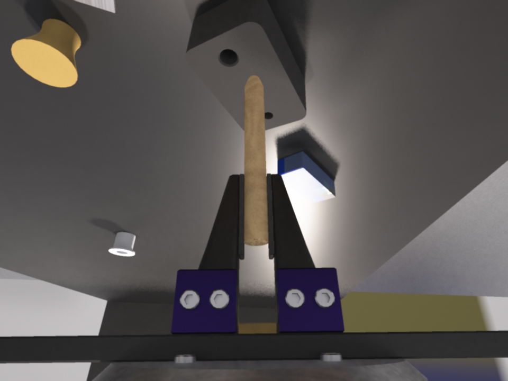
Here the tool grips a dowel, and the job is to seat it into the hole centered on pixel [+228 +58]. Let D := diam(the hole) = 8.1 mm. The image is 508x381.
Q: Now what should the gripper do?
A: Tilt the dowel's tail end 3 degrees left, pivoting on its tip. Shift the dowel 12.0 mm left and 2.5 mm away from the camera. Then guide it straight in.
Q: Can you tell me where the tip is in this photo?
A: [254, 79]
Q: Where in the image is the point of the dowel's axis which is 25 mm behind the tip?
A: [254, 127]
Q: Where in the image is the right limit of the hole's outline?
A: [237, 59]
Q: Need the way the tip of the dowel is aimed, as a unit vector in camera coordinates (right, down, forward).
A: [-0.01, -0.89, 0.45]
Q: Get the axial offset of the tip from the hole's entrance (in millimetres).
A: 14.5
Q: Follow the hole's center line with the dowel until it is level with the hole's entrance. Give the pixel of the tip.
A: [255, 56]
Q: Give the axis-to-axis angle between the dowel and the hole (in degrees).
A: 4
